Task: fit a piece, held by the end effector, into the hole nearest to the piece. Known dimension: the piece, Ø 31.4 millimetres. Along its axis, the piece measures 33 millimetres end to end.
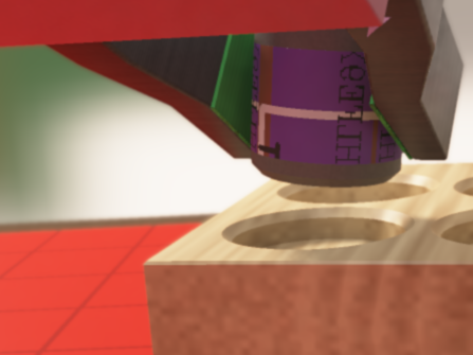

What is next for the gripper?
Tilt the piece's upper end 6.2 deg left, pivoting on its bottom. Move the piece 2 mm left. Then slide it straight in.
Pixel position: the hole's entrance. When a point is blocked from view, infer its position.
(317, 226)
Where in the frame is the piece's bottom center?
(325, 173)
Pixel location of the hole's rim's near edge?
(318, 246)
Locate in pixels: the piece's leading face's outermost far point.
(324, 162)
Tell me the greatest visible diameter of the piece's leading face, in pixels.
131 px
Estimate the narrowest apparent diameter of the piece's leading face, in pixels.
25 px
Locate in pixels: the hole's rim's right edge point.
(404, 221)
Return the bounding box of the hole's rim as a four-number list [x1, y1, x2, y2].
[231, 208, 405, 247]
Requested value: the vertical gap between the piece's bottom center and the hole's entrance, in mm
11 mm
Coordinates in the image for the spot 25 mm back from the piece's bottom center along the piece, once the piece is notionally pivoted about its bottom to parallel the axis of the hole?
(318, 51)
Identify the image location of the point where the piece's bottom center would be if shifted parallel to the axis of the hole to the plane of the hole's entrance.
(328, 224)
